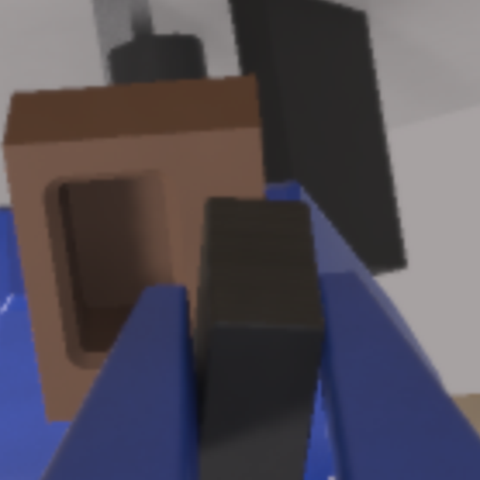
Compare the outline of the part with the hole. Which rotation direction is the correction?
Counterclockwise
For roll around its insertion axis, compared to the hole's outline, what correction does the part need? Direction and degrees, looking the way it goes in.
Counterclockwise 8.5°
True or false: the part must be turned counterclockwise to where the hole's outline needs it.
True
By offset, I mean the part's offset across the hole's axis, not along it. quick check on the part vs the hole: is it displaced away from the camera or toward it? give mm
toward the camera, 5.6 mm
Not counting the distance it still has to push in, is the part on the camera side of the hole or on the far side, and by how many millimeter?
On the camera side, 5.6 mm.
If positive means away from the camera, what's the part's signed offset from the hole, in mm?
-5.6 mm
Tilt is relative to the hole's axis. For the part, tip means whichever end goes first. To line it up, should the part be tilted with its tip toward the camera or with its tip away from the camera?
Tilt it 6.1° with its tip away from the camera.
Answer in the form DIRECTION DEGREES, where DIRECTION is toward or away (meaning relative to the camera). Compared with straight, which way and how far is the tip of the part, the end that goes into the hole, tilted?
toward 6.1
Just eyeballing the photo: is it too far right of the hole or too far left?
It's too far right.
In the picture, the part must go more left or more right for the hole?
More left
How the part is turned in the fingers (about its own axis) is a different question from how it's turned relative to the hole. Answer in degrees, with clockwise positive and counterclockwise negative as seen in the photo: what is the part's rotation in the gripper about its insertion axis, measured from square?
+8.5°
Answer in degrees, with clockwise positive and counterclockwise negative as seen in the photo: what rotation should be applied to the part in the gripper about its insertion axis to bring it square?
-8.5°
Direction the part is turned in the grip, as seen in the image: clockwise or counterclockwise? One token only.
clockwise
